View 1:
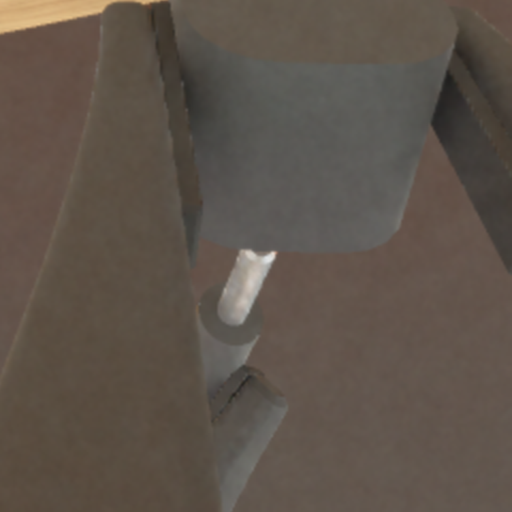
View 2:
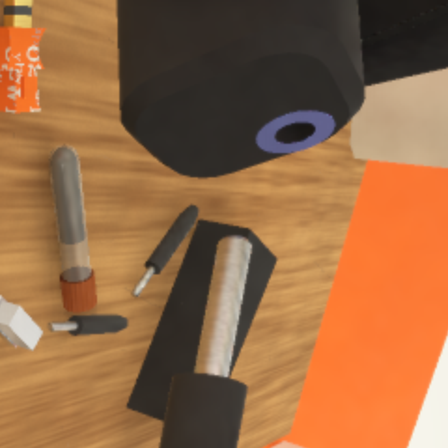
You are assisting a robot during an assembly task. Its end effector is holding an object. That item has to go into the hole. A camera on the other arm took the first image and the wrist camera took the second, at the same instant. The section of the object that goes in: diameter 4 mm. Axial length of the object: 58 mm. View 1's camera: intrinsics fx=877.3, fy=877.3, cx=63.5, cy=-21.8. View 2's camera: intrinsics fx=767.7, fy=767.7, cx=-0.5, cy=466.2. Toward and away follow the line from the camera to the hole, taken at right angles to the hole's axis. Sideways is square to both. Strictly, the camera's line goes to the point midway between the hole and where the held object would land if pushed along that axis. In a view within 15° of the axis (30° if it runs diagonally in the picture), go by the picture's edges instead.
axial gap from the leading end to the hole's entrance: 14.3 mm
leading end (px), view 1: (260, 246)

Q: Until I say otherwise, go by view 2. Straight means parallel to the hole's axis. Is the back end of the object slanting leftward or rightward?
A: It slants leftward.
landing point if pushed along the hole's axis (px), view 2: (230, 132)
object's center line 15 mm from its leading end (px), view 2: (213, 358)
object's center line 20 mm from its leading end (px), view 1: (227, 320)

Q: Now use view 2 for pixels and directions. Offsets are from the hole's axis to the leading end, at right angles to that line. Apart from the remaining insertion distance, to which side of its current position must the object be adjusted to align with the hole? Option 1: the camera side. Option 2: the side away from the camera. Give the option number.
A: 2

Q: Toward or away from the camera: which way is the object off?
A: Toward the camera
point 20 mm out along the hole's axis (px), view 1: (306, 321)
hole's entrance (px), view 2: (294, 132)
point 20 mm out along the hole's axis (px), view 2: (304, 285)
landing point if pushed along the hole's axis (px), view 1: (276, 160)
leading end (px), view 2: (235, 240)
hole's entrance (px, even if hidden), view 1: (335, 202)
